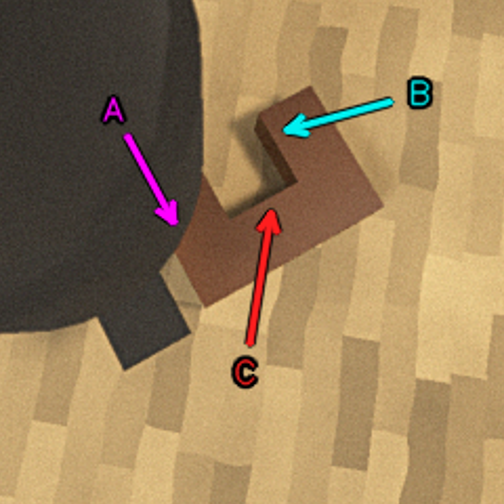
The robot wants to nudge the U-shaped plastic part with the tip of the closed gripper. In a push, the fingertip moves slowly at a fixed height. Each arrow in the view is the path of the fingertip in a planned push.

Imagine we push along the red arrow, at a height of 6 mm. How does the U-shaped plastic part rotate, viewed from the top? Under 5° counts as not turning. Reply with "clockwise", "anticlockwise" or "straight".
straight
